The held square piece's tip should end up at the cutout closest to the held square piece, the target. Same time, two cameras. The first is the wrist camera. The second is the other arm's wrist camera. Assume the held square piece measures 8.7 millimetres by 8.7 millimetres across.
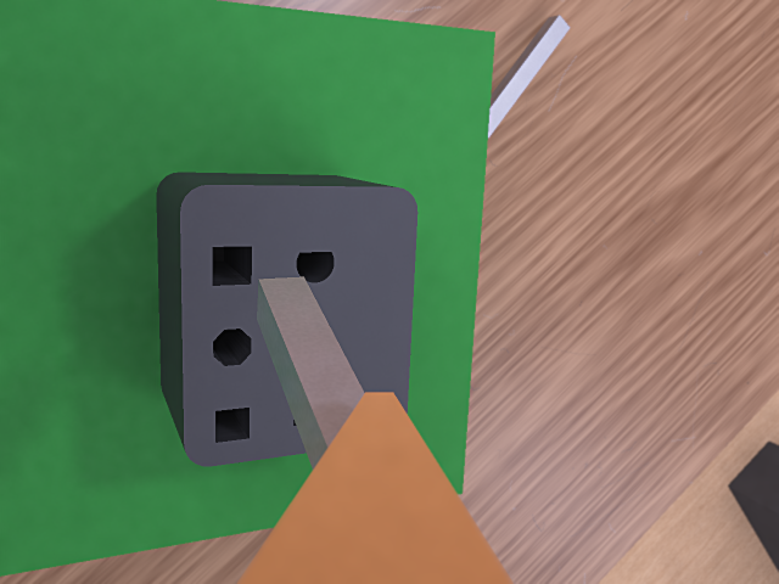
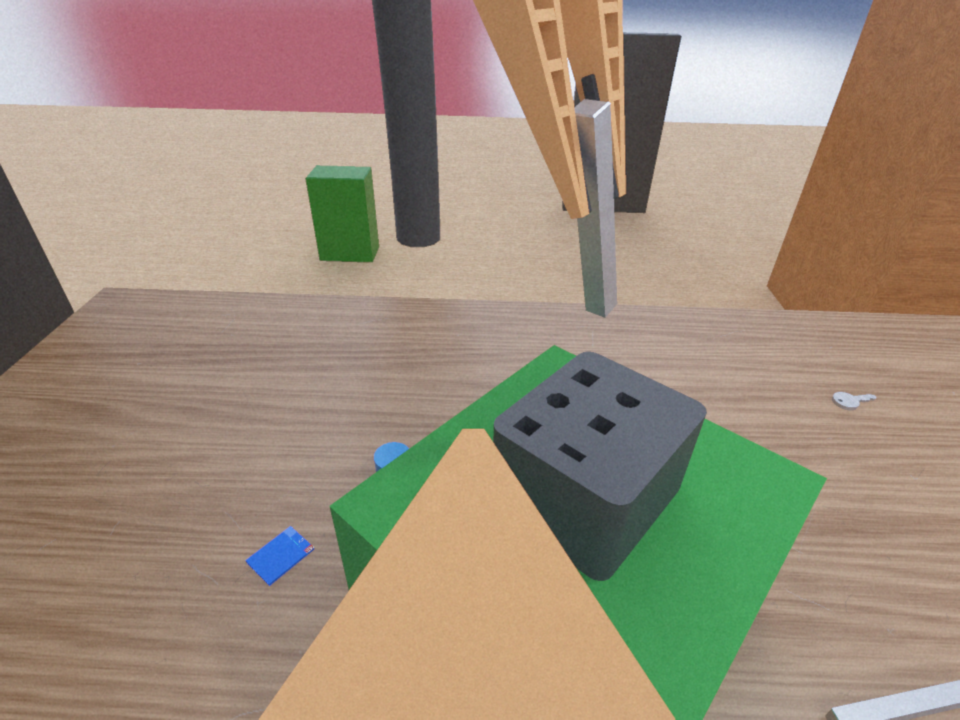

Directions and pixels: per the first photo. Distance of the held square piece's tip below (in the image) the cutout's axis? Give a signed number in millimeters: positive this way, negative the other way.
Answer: -0.2
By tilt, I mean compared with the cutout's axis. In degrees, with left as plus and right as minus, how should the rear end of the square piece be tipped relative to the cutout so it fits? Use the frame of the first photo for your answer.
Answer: -3°
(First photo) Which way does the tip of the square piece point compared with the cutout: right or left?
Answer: Right
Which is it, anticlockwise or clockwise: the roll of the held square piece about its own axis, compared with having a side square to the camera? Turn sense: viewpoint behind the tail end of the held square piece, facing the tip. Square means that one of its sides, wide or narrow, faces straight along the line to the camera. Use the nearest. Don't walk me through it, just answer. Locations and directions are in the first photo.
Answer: Clockwise
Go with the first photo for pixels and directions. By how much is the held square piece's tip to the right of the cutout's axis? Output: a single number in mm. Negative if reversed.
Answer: 1.7
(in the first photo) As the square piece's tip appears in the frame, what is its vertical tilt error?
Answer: Tip tilted up
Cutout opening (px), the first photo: [232, 265]
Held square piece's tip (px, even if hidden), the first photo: [279, 296]
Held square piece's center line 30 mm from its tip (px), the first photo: [320, 388]
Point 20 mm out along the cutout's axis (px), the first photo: [252, 282]
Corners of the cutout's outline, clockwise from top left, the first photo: [212, 246], [251, 246], [251, 284], [212, 285]
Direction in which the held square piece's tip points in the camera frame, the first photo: [-0.34, -0.48, 0.81]
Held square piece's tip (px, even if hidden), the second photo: [601, 308]
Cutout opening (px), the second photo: [585, 378]
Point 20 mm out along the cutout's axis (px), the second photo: [591, 339]
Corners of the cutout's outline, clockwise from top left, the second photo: [570, 378], [582, 368], [600, 377], [588, 387]
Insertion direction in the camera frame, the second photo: [-0.02, 0.80, 0.60]
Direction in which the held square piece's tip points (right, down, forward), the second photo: [0.21, 0.66, 0.73]
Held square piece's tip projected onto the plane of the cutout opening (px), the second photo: [589, 379]
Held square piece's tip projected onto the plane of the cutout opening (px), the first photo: [239, 264]
